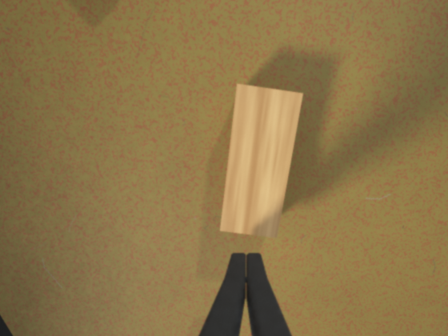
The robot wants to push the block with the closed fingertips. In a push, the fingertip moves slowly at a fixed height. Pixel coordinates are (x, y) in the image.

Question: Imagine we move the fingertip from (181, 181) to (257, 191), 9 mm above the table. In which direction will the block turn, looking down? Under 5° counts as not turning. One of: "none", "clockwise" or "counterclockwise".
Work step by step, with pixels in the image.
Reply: In the image, it goes mostly right.
The center of mass is at (257, 163).
The push's line passes below the center of mass.
Pushing right, below the center of mass, turns it counterclockwise.
Answer: counterclockwise
